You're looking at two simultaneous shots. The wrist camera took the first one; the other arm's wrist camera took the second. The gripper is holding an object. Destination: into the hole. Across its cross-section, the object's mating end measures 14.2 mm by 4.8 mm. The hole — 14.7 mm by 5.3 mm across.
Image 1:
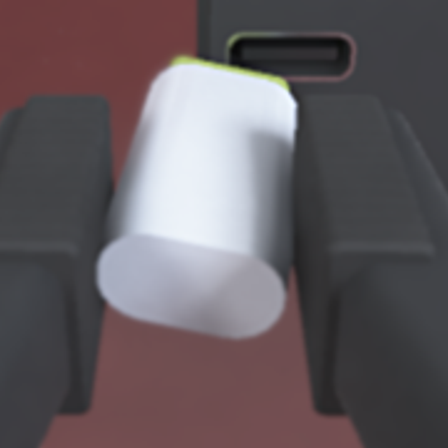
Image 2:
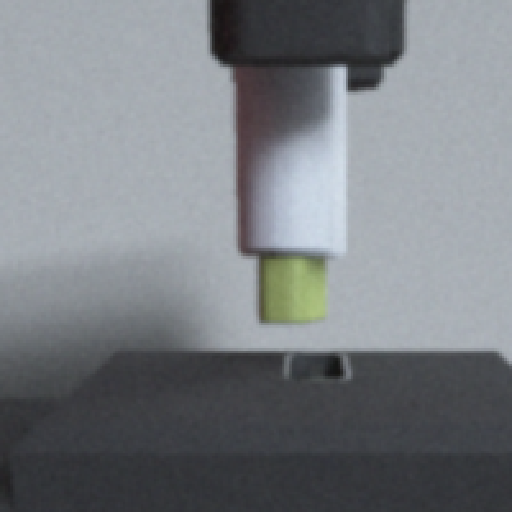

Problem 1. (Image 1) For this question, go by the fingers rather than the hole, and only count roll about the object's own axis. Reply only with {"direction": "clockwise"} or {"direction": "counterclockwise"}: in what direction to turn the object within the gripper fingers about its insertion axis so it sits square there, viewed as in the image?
{"direction": "counterclockwise"}
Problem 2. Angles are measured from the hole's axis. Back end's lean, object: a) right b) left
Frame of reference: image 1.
b
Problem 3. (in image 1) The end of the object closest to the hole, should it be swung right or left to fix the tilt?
It should be swung left.
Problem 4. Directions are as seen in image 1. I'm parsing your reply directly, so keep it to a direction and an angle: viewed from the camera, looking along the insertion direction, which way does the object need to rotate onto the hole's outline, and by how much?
counterclockwise 10.8°
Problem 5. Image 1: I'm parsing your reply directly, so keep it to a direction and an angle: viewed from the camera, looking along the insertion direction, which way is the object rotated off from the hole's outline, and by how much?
clockwise 10.8°
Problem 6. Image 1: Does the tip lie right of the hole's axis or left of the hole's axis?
left
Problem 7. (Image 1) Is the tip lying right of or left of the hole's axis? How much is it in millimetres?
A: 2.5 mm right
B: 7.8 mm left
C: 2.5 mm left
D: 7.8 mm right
B
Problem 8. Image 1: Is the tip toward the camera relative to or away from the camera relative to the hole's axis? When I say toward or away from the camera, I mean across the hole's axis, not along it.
away
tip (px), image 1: [227, 85]
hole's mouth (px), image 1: [290, 56]
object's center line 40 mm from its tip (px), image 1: [191, 279]
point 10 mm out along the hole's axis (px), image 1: [296, 90]
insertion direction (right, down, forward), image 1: [0.00, -0.50, 0.86]
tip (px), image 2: [294, 321]
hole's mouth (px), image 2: [316, 366]
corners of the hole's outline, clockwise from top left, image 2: [290, 353], [341, 353], [347, 380], [287, 380]
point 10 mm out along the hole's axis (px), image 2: [317, 259]
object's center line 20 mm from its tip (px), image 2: [292, 115]
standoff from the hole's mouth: 3.3 mm
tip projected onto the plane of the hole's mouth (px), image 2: [294, 353]
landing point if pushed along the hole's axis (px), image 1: [227, 74]
